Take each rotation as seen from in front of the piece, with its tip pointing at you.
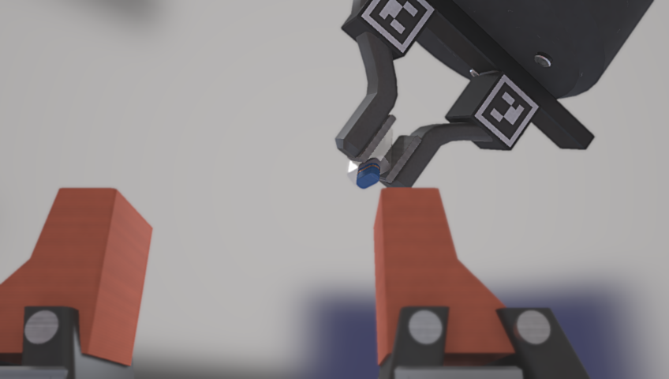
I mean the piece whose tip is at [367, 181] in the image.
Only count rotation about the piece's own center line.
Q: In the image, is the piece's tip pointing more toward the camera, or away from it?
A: toward
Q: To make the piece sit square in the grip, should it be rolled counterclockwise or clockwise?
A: counterclockwise
